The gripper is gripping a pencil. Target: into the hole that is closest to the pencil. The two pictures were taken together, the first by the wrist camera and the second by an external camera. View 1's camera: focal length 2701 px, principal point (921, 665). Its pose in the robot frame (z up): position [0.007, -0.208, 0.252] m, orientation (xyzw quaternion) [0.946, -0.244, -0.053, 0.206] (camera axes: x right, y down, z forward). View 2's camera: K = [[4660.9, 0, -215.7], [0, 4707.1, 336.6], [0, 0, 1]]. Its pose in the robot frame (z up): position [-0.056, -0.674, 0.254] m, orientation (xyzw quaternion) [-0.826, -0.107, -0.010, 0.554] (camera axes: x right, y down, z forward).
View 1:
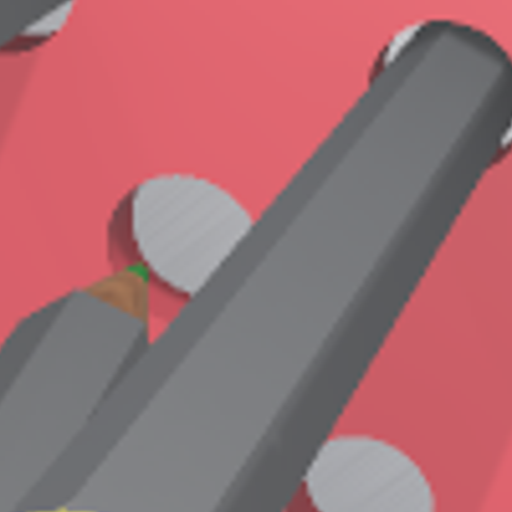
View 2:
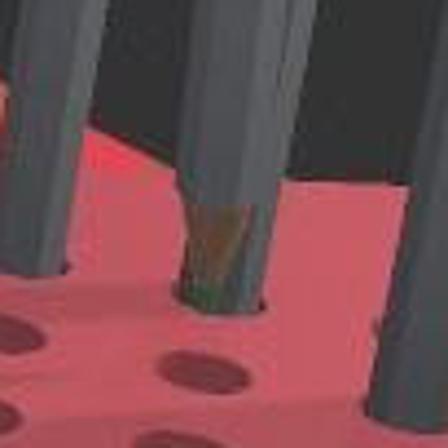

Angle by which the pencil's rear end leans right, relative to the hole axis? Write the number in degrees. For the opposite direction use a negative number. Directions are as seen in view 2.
-3
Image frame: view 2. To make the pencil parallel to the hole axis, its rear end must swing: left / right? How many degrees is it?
3° right
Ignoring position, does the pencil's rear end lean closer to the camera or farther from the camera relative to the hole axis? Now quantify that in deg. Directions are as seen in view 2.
6° closer
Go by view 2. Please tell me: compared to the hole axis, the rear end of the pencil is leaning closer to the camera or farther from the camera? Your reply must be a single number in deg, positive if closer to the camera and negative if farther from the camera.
+6
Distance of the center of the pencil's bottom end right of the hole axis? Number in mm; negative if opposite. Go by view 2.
-0.9
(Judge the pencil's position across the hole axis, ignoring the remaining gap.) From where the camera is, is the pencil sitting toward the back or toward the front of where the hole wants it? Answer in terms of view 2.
back
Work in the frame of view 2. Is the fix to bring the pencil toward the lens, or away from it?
Toward the lens, 1.1 mm.
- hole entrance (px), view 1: (184, 251)
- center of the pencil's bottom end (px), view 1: (140, 269)
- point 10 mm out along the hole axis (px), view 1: (146, 293)
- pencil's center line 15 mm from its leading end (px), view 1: (81, 364)
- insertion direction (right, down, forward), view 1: [0.00, -0.42, 0.91]
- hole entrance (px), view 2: (201, 372)
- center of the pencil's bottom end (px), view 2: (203, 312)
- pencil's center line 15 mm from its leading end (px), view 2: (219, 180)
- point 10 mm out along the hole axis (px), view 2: (218, 282)
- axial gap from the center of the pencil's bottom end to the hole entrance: 6.0 mm
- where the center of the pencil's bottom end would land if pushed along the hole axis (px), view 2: (193, 366)
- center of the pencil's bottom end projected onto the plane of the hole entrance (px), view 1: (163, 244)
